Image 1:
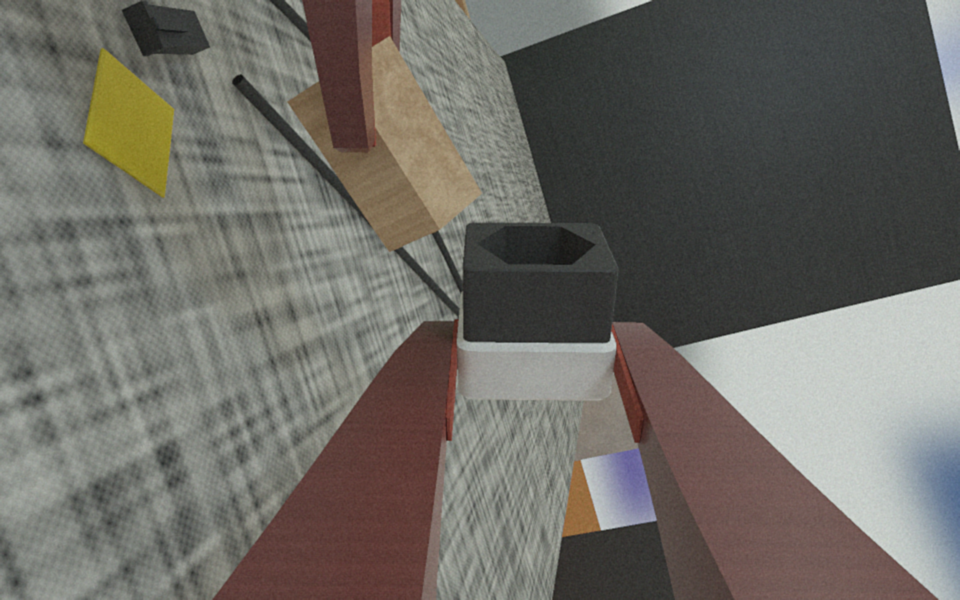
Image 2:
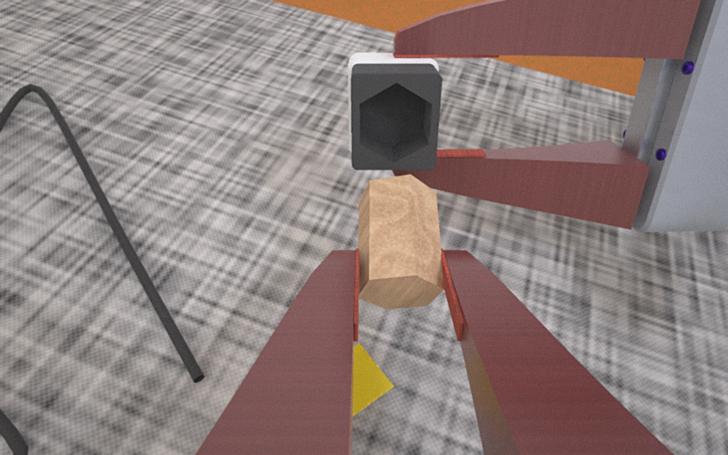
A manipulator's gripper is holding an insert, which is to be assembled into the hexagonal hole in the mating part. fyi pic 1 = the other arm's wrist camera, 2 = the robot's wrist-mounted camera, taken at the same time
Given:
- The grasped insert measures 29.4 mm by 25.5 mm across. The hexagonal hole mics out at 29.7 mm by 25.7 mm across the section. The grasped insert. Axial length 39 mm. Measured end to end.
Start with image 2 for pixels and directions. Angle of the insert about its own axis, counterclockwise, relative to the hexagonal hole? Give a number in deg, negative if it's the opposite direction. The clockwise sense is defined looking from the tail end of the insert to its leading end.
-16
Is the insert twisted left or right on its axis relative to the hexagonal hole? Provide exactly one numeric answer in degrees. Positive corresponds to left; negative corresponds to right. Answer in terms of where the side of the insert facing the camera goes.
-16
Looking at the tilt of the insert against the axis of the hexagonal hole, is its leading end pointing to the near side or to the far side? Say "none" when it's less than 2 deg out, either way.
near side
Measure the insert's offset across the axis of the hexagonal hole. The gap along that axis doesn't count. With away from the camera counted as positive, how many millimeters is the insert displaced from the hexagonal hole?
25.5 mm
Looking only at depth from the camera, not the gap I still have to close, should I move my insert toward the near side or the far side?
Toward the near side.
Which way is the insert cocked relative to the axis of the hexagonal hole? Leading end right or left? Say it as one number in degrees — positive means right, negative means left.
6
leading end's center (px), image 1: [431, 216]
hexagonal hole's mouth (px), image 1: [536, 243]
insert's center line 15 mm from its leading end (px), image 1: [397, 163]
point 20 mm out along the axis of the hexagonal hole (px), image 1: [540, 164]
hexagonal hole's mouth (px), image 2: [395, 124]
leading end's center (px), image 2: [396, 197]
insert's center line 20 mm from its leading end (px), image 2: [398, 244]
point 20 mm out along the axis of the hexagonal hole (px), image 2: [398, 142]
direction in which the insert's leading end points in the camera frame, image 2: [0.01, -0.85, 0.52]
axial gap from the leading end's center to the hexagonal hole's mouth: 7.3 mm
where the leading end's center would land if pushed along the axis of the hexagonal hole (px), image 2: [395, 189]
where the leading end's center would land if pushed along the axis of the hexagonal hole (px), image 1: [432, 244]
